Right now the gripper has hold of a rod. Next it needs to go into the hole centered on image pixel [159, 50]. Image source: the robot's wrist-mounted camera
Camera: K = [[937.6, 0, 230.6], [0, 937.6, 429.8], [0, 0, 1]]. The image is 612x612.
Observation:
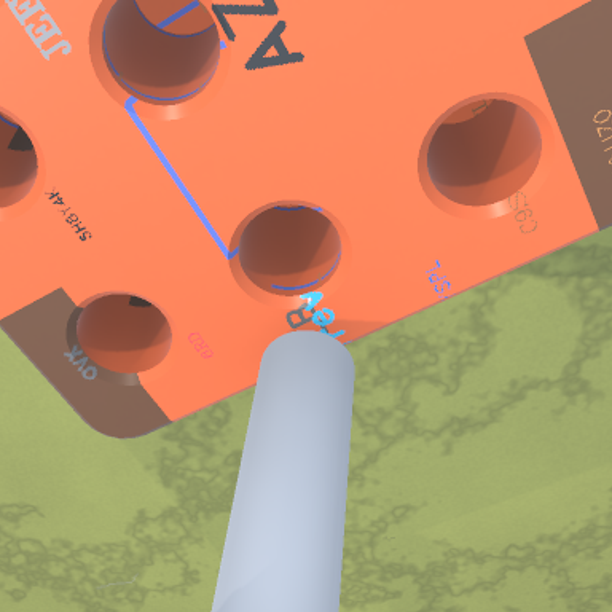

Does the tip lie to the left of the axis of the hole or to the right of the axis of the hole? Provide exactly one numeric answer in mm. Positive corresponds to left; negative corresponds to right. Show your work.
Tip at [307, 369], hole at [159, 50]
Gap along the axis ≈ 2.8 mm
Pushed straight in, it lands at [307, 357]
Its miss has a component of 169.6 px right
Scale that way ≈ 8.48 px/mm
Offset = 169.6 / 8.48 = 20.0 mm
=> -20.0
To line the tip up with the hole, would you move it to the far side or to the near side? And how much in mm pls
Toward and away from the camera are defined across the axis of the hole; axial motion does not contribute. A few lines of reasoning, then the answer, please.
Tip at [307, 369], hole at [159, 50]
Gap along the axis ≈ 2.8 mm
Pushed straight in, it lands at [307, 357]
Its miss has a component of 289.6 px to the far side
Scale that way ≈ 7.7 px/mm
Offset = 289.6 / 7.7 = 37.6 mm
=> near side, 37.6 mm
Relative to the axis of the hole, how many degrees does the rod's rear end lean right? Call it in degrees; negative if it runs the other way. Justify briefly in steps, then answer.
Tip at [307, 369]
30 mm back along its center line: [284, 538]
If it were straight, that would be at [311, 540]
The difference has a component of 26.6 px left
At about 9.58 px/mm, that's 26.6 / 9.58 = 2.8 mm
Its rear end leans asin(2.8 / 30) = 5° that way, so its tip points right
=> -5
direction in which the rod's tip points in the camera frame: [0.14, -0.64, 0.76]
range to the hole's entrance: 10.6 cm
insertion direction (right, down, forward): [0.05, -0.64, 0.76]
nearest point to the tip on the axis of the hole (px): [156, 59]
